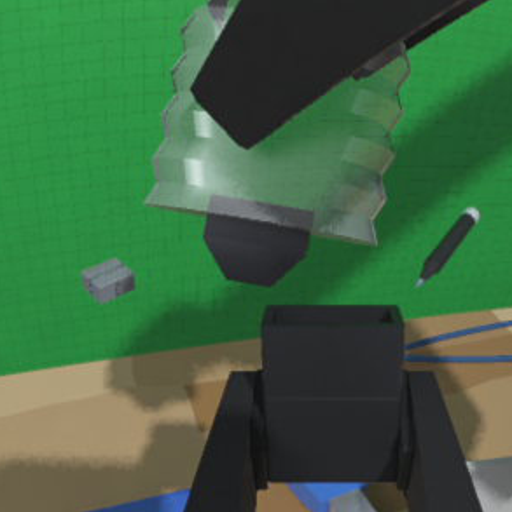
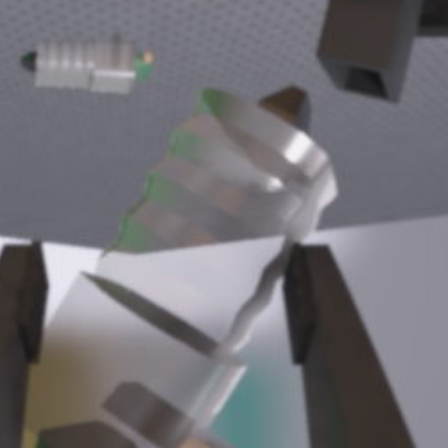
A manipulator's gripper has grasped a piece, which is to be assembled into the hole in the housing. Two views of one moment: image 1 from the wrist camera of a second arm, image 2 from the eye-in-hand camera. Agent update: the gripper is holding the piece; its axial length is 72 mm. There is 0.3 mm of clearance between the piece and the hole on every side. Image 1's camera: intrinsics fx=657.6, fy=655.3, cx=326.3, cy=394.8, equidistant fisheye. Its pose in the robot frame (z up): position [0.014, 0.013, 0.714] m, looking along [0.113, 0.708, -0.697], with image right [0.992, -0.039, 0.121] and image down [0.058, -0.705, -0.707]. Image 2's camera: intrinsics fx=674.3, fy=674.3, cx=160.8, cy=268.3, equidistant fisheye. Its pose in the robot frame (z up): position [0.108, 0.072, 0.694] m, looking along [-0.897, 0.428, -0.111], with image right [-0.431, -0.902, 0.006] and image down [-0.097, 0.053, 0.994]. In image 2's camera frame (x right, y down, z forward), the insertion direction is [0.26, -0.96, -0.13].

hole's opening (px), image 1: [332, 314]
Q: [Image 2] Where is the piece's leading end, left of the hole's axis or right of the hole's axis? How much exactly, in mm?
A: left, 8 mm
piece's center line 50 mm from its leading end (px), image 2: [132, 377]
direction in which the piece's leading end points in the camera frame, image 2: [0.52, -0.85, -0.04]
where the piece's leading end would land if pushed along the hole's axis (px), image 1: [249, 294]
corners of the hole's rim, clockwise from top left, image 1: [275, 307], [389, 307], [393, 323], [271, 323]
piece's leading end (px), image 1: [249, 283]
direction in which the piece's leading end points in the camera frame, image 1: [-0.19, 0.96, 0.20]
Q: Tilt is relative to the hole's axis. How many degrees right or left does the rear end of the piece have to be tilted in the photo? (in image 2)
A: 15.2° right.
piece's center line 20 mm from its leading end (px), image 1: [273, 153]
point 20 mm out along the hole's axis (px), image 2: [322, 226]
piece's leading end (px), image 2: [302, 96]
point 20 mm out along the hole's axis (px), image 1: [332, 166]
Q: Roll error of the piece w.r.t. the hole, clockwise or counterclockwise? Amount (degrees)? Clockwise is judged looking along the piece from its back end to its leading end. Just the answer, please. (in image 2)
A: clockwise, 1.5°
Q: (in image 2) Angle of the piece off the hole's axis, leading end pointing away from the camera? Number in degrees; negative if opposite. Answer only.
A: 8.1
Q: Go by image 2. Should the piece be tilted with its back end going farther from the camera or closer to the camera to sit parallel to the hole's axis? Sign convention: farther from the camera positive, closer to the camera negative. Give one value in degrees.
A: 8.1
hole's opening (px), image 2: [360, 81]
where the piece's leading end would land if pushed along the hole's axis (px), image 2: [305, 86]
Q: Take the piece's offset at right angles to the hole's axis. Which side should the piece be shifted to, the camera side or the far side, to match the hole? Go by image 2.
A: The camera side, 14 mm.
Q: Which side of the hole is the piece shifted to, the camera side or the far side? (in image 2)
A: The far side, 14 mm.
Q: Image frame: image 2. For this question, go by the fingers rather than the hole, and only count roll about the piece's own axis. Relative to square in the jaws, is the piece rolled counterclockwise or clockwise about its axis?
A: counterclockwise
